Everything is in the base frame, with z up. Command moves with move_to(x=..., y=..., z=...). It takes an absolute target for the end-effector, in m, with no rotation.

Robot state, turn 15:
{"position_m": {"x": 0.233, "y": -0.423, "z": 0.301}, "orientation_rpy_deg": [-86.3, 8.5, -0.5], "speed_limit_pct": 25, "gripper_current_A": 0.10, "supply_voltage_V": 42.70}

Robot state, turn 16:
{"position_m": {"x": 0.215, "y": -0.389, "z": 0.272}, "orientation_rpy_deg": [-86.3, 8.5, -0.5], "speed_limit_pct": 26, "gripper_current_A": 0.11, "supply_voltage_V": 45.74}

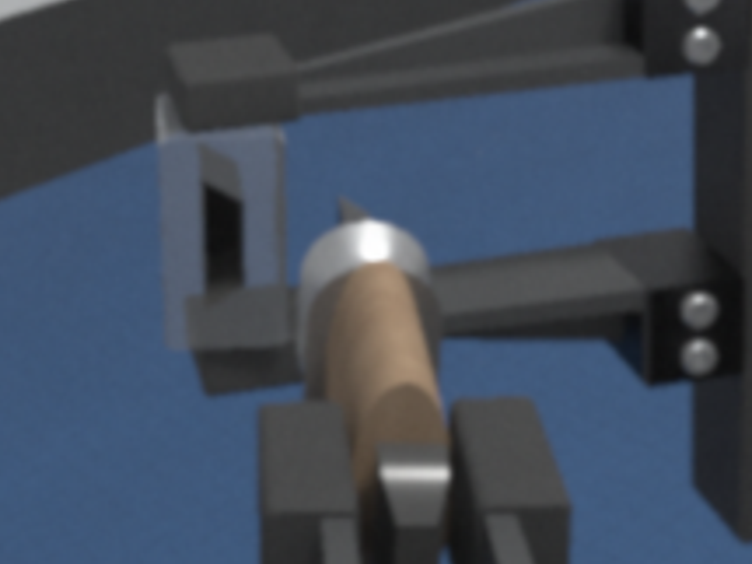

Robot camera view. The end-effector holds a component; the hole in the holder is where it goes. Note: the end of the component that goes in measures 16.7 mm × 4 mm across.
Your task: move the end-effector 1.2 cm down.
move_to(x=0.215, y=-0.389, z=0.260)
